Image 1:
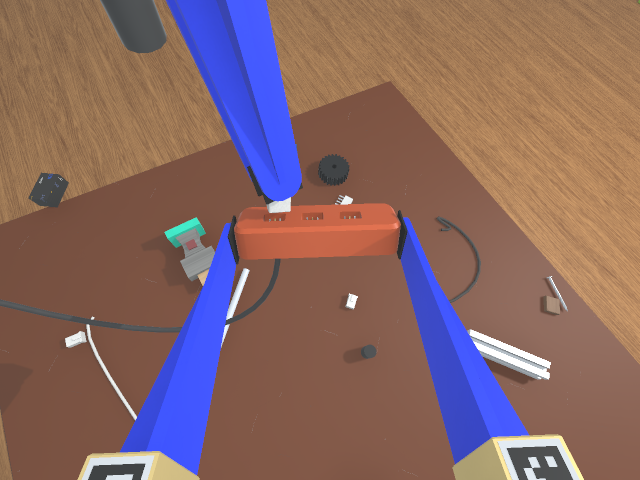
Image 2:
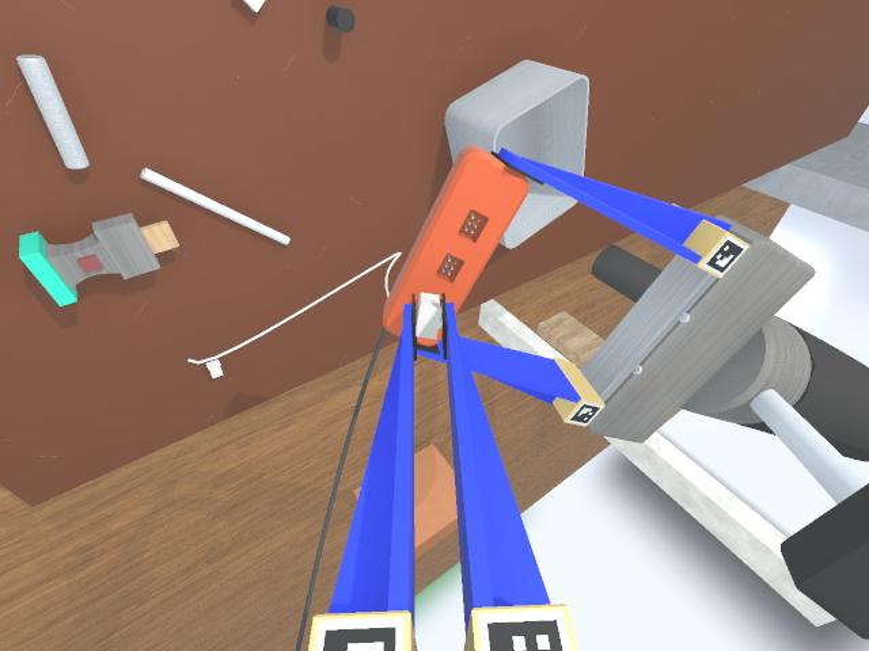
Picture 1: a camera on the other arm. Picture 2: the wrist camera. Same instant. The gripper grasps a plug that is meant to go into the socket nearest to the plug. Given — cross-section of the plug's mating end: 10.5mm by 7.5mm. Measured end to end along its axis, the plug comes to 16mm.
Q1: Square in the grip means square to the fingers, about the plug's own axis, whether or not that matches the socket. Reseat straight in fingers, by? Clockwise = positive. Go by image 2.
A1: -11°
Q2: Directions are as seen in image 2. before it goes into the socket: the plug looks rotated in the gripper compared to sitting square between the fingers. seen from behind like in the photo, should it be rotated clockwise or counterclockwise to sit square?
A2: counterclockwise
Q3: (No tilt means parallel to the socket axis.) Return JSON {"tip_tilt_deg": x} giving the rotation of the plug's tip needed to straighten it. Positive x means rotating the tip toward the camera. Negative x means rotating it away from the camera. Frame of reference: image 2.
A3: {"tip_tilt_deg": 5}
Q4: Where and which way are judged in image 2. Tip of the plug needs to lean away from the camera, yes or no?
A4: No
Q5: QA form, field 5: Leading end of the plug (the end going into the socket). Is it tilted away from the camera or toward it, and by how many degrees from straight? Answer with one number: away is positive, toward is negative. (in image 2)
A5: 5°
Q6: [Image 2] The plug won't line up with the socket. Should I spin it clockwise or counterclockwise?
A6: Spin it 16° clockwise.
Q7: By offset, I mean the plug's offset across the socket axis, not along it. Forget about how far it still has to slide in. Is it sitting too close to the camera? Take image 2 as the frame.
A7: Yes
